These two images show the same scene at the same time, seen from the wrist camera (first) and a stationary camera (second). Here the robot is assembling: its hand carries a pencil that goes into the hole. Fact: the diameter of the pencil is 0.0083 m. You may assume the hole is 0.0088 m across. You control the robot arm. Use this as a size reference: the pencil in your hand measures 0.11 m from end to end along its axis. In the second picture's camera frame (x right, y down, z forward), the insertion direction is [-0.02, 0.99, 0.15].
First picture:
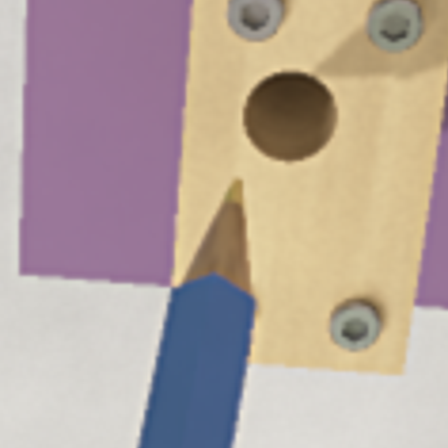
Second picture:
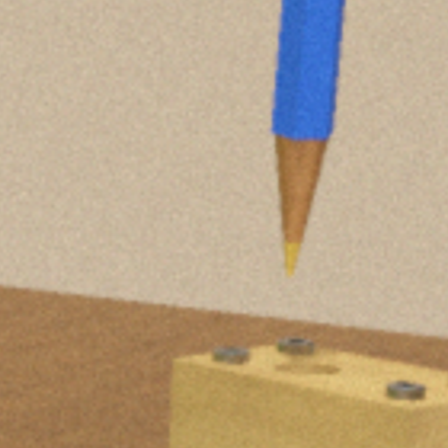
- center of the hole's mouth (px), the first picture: (290, 116)
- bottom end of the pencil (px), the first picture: (237, 181)
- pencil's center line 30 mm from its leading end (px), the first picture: (196, 396)
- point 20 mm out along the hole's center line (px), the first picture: (290, 219)
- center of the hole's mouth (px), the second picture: (307, 368)
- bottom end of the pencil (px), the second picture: (289, 275)
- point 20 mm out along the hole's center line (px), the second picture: (313, 217)
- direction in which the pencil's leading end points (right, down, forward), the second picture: [-0.05, 0.95, 0.31]
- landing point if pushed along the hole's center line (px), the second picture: (285, 373)
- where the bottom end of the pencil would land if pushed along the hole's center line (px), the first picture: (239, 117)

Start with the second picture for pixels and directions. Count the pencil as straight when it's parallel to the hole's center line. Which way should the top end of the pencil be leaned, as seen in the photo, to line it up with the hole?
Left

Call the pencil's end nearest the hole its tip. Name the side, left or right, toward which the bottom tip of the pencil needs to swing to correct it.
right

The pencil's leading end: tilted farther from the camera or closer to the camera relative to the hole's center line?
farther

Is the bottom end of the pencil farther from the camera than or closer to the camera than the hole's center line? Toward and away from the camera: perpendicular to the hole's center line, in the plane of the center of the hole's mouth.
closer

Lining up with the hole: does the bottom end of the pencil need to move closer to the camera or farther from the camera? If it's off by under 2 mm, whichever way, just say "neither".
farther

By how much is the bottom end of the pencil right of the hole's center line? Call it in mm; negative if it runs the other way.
-2.8

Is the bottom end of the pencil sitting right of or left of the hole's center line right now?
left
